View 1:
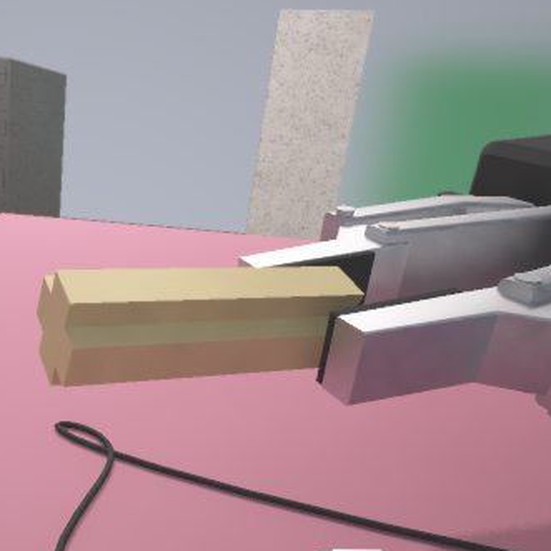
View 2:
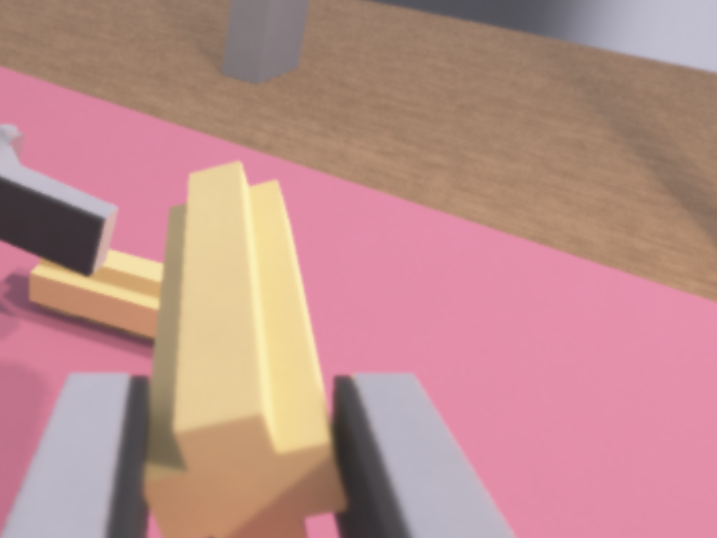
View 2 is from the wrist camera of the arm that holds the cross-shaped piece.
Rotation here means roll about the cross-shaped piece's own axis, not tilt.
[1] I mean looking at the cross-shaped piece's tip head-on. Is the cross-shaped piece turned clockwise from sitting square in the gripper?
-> yes
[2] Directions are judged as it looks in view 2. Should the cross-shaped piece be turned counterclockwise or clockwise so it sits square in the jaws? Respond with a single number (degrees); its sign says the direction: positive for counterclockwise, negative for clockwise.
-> -16
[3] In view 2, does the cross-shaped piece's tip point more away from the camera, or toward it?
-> away
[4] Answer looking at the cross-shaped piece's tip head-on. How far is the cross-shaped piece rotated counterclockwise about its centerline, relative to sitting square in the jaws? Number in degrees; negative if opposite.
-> -16
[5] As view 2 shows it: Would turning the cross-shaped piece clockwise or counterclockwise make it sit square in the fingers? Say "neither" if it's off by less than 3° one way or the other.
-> clockwise
